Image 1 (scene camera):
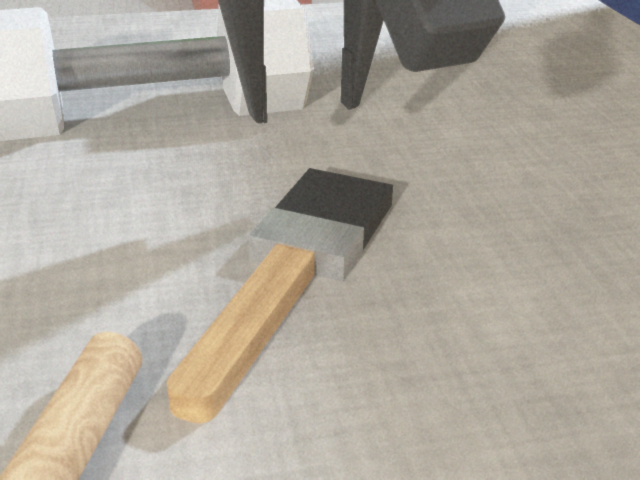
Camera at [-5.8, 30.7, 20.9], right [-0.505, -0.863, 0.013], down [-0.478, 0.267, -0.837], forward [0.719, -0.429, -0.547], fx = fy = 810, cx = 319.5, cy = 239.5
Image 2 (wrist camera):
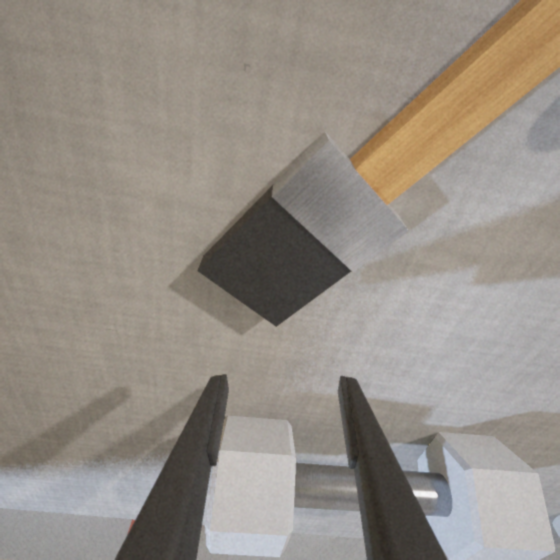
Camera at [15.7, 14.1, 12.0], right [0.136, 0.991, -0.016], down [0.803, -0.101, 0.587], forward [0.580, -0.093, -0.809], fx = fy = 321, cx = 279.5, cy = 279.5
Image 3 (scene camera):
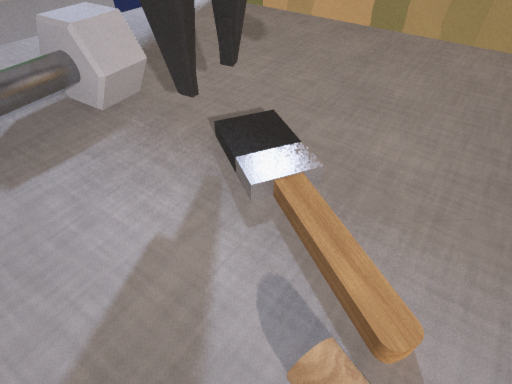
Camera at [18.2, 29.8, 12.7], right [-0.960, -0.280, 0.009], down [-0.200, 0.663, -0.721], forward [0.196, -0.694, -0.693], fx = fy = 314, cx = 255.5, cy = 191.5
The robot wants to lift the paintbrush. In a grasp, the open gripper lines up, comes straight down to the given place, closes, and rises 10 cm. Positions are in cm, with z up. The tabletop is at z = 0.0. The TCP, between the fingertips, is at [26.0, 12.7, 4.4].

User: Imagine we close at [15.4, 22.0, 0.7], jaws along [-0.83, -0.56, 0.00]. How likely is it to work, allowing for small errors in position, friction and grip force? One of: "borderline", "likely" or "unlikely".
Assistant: likely
